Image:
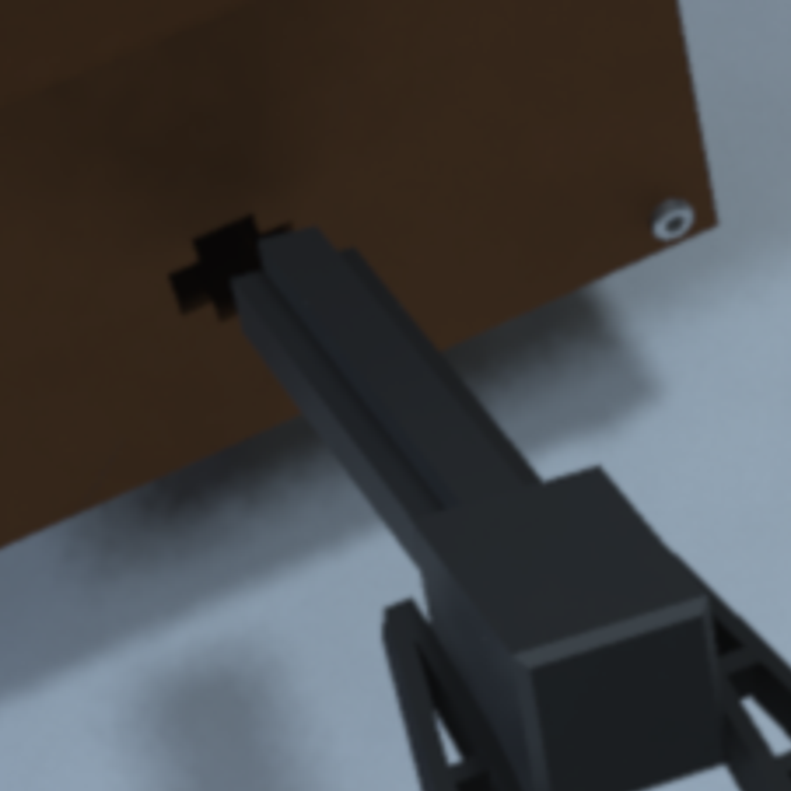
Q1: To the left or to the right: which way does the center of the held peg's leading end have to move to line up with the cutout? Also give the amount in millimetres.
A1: 4.0 mm left

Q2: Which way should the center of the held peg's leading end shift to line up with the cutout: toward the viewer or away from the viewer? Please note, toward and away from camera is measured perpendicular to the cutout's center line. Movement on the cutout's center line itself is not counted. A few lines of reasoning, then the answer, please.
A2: Leading end at (298, 288), cutout at (236, 268)
Gap along the axis ≈ 9.0 mm
Pushed straight in, it lands at (259, 226)
Its miss has a component of 25.0 px toward the viewer
Scale that way ≈ 6.84 px/mm
Offset = 25.0 / 6.84 = 3.7 mm
Answer: Away

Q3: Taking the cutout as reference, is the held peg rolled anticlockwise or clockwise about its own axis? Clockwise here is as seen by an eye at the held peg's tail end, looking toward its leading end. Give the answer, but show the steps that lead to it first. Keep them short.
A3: Across its leading end, its midline runs from (236, 305) to (359, 272)
Matched to the cutout, that would run from (239, 314) to (356, 263)
So it's rolled about 10° clockwise
Answer: Clockwise

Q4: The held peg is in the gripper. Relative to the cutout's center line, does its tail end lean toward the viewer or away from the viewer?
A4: Toward

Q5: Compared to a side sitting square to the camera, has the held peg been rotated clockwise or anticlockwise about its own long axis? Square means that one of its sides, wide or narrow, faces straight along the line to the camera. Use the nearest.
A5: Clockwise

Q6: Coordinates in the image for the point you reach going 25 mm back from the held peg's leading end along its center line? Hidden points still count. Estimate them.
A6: (385, 401)

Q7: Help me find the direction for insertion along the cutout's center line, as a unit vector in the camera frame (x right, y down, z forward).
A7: [-0.54, -0.72, 0.43]

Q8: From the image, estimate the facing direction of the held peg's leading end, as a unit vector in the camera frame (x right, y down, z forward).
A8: [-0.51, -0.50, 0.70]

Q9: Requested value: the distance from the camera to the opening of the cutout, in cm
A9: 44.4 cm

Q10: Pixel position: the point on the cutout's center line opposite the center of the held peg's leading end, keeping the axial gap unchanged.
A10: (275, 330)
